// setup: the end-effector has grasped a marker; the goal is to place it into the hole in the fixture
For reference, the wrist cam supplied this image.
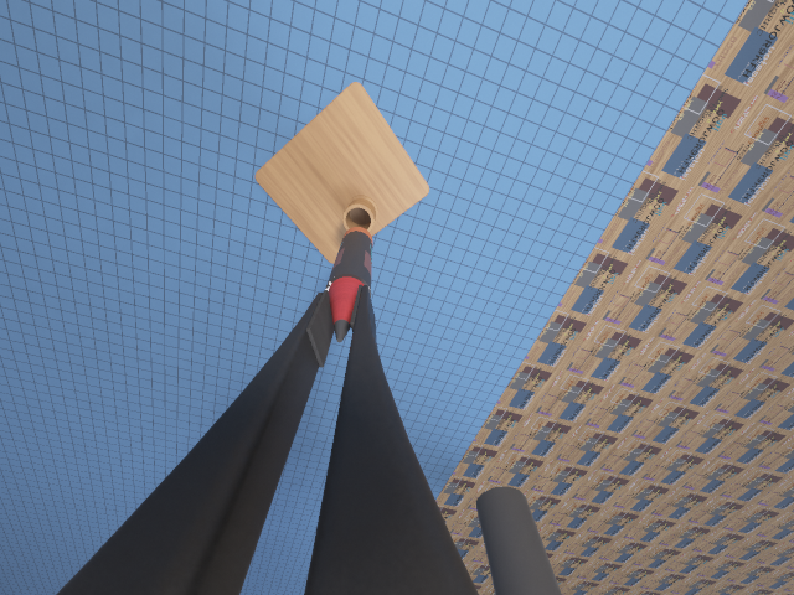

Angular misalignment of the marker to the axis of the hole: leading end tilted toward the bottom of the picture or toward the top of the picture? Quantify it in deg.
0.6° down

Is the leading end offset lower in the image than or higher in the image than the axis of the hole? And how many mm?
2.6 mm lower

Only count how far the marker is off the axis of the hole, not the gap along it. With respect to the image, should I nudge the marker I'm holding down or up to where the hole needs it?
up

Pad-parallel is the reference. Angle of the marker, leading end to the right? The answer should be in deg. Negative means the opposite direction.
-2.8

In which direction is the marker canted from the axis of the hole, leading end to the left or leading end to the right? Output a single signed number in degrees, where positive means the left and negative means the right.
2.8

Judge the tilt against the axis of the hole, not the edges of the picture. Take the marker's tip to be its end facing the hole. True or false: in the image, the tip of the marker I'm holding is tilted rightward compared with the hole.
False
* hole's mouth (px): (358,220)
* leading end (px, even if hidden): (357,240)
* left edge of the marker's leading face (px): (344,241)
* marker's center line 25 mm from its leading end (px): (355,253)
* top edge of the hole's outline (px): (357,207)
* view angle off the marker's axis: 16.2°
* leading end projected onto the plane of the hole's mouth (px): (363,224)
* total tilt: 2.8°
